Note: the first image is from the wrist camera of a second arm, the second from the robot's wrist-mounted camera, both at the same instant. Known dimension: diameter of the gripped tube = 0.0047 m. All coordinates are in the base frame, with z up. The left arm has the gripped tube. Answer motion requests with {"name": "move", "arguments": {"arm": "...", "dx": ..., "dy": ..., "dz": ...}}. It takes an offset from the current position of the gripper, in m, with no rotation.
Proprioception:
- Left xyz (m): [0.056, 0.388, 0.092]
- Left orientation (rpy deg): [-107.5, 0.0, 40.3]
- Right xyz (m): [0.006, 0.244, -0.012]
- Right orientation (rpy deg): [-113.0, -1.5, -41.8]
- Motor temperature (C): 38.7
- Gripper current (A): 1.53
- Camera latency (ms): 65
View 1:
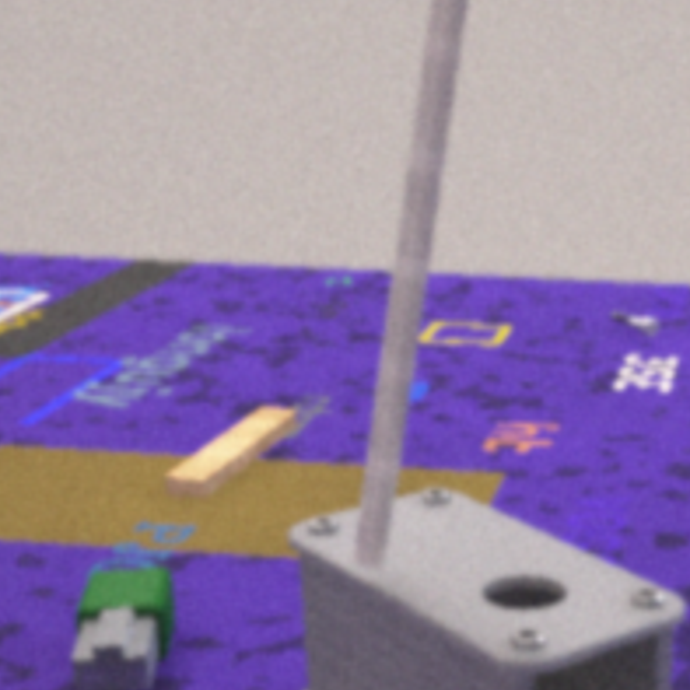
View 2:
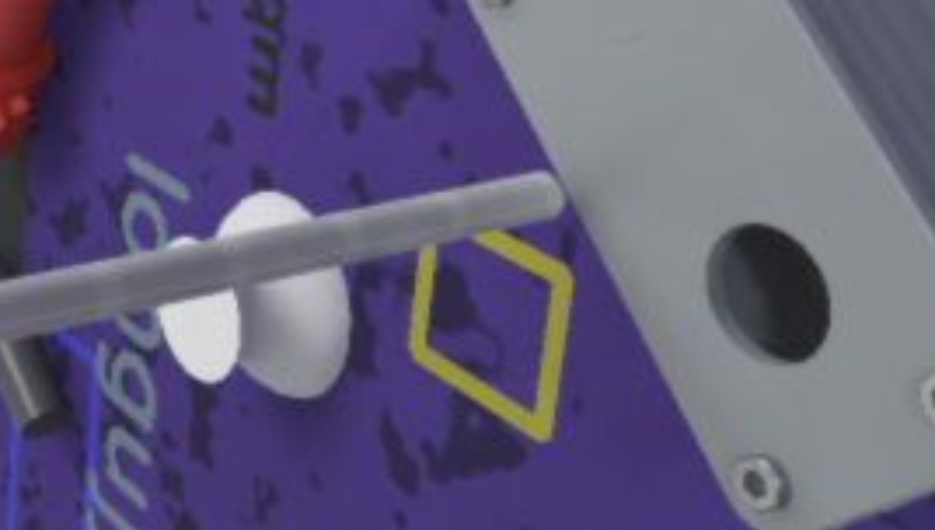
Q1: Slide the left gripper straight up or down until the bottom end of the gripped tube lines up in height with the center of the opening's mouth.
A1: {"name": "move", "arguments": {"arm": "left", "dx": 0.000, "dy": 0.000, "dz": -0.003}}

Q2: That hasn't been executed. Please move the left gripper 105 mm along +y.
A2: {"name": "move", "arguments": {"arm": "left", "dx": 0.000, "dy": 0.105, "dz": 0.000}}
